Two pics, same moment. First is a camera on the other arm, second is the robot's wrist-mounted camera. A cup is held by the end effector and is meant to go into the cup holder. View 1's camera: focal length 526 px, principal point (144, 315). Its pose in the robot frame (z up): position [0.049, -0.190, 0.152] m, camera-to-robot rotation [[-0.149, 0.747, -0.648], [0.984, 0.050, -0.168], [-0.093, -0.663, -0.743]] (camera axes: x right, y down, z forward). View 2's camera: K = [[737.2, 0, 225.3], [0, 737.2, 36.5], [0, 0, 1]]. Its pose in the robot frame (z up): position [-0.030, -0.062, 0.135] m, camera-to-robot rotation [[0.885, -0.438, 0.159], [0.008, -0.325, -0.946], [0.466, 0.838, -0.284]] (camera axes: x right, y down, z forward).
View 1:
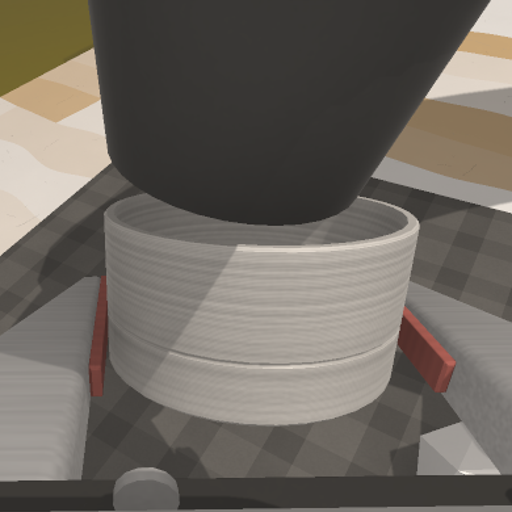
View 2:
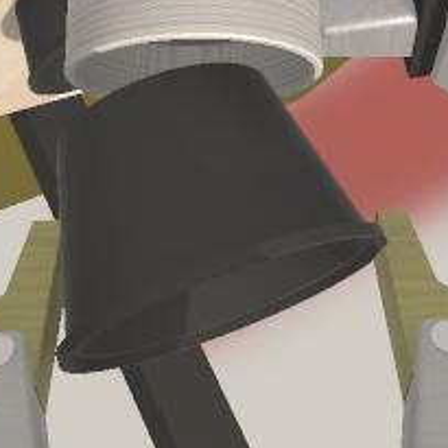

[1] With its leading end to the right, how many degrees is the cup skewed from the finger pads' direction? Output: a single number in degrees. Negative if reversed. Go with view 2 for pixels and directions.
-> -18

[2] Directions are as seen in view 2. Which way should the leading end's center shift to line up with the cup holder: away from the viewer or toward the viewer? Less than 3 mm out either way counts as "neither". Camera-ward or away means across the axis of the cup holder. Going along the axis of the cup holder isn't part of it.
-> toward

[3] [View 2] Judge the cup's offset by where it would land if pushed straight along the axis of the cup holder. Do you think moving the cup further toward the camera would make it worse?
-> No

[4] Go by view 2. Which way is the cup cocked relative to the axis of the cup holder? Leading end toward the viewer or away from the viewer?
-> away
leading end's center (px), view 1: (232, 156)
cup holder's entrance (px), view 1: (253, 209)
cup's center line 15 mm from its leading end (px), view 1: (256, 54)
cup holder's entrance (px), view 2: (194, 78)
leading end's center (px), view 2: (166, 123)
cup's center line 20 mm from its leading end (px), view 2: (202, 228)
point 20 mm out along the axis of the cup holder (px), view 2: (196, 192)
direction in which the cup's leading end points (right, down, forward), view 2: [-0.34, -0.82, 0.47]
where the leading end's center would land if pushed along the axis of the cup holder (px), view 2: (165, 84)
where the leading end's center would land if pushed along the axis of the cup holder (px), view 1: (230, 202)

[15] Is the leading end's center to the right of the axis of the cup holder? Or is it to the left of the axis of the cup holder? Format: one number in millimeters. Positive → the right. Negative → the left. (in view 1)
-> -3.7

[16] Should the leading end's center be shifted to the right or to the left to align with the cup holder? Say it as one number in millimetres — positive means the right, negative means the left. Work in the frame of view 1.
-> +3.7
